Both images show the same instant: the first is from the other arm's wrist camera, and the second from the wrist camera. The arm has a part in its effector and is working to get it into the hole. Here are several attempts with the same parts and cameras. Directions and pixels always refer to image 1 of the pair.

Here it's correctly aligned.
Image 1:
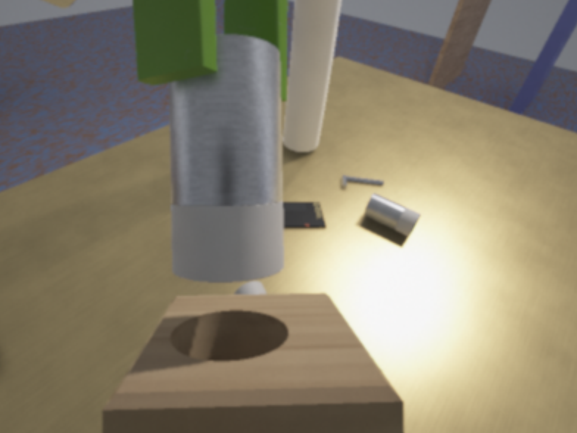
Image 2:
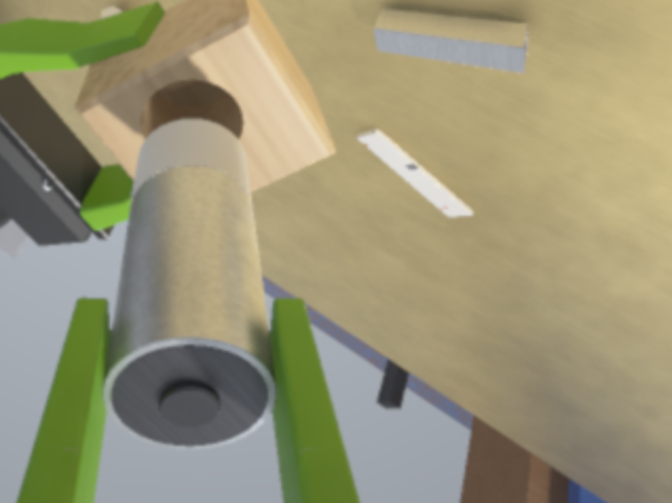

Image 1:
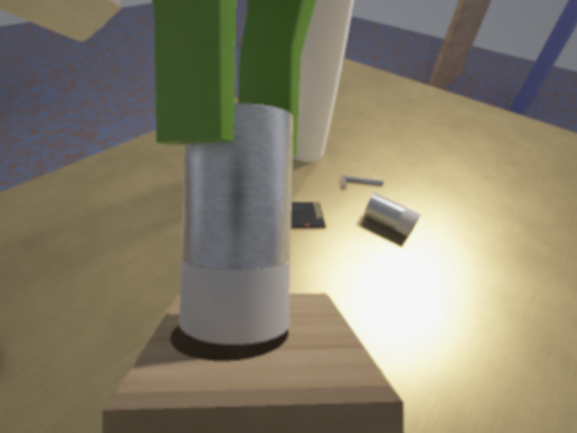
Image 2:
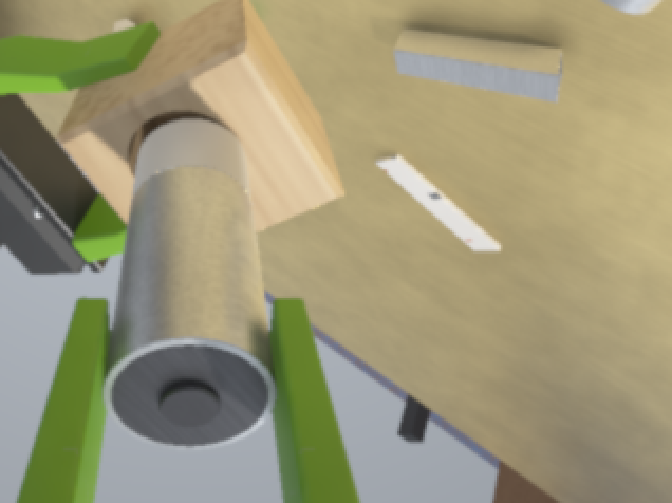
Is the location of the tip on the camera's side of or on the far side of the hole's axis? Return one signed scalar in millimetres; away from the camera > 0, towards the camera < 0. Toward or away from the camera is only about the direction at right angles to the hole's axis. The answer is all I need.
1.7
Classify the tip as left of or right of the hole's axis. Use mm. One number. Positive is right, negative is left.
1.1
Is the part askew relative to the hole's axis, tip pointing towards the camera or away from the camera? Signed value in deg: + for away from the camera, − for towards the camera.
-1
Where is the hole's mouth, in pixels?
(230, 331)
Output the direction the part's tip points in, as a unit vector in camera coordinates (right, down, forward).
[-0.02, 1.00, -0.03]

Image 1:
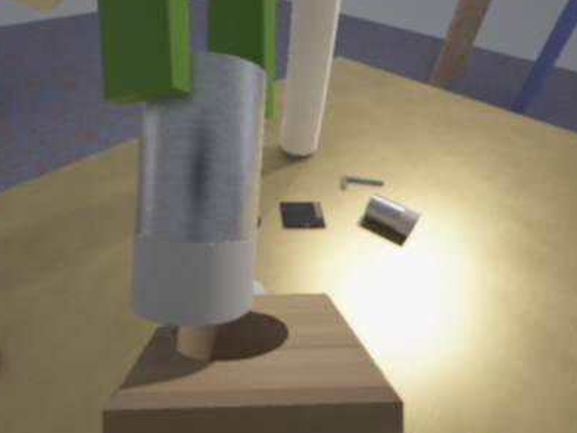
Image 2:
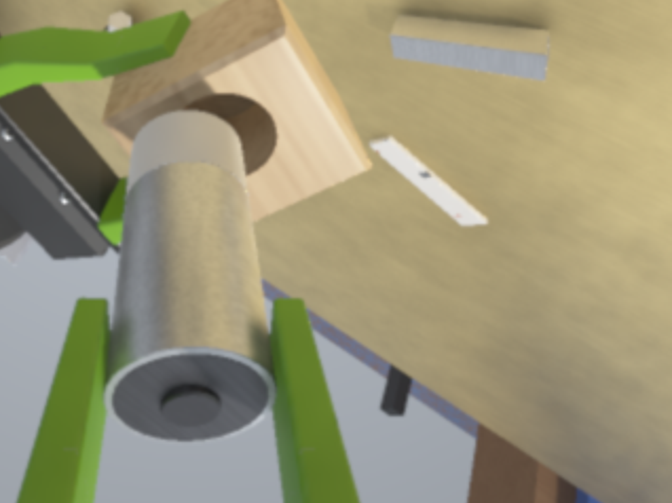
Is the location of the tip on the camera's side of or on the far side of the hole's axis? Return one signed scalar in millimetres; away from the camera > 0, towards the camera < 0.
-5.5
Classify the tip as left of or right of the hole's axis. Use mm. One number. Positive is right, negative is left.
-8.4
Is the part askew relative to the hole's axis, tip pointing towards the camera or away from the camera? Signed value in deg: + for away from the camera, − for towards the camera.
2
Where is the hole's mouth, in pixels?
(230, 331)
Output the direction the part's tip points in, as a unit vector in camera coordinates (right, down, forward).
[-0.06, 1.00, 0.01]

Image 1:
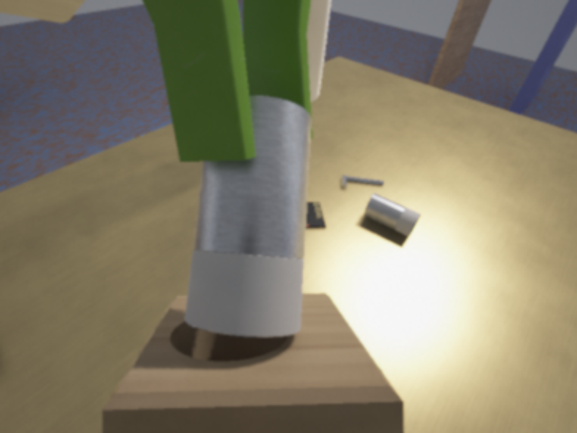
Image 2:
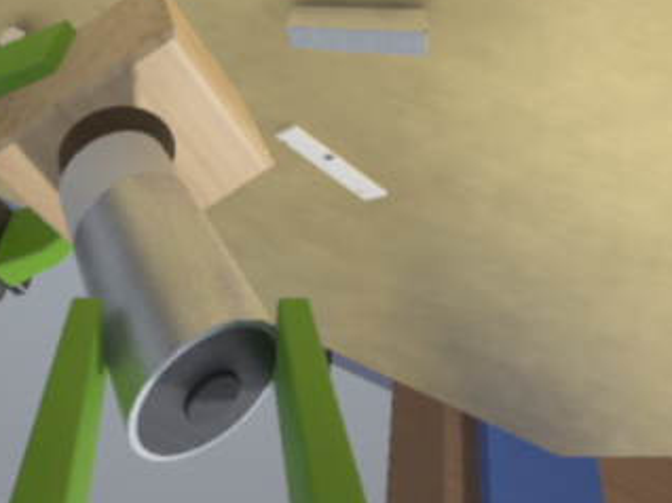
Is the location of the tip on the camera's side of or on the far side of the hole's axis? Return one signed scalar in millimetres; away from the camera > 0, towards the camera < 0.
-3.4
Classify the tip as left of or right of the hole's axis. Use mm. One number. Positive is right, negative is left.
2.9
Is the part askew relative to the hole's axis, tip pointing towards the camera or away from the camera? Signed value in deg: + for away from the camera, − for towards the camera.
-12
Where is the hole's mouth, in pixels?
(230, 331)
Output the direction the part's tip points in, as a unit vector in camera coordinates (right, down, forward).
[-0.08, 0.97, -0.21]

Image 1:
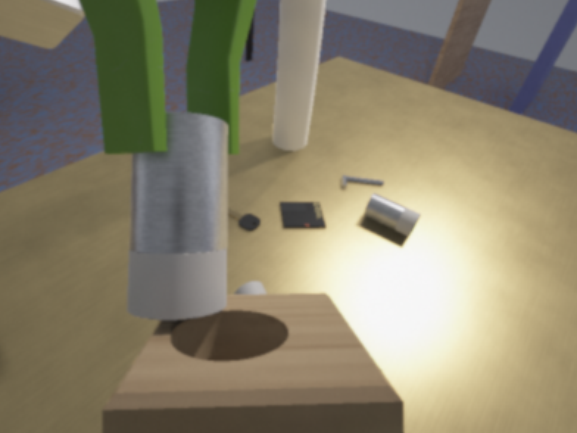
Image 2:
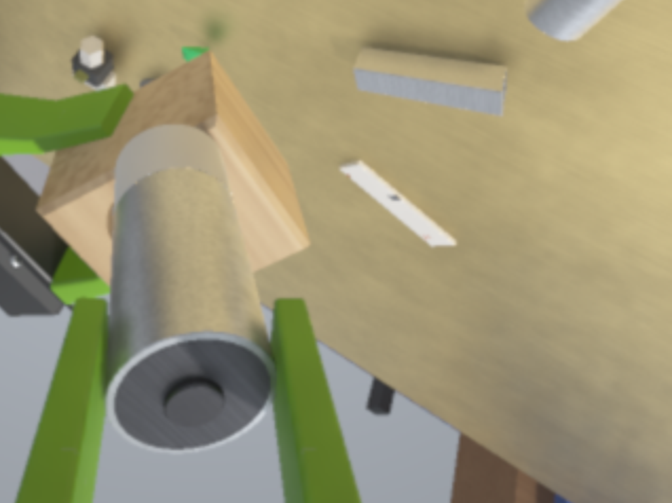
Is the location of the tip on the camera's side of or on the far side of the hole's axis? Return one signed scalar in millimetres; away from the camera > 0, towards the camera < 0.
14.0
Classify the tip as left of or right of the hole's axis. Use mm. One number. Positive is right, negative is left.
-12.7
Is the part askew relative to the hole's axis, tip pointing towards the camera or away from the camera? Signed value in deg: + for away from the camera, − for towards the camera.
-5
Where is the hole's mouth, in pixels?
(230, 331)
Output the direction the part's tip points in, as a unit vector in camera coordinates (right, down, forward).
[0.00, 1.00, -0.10]
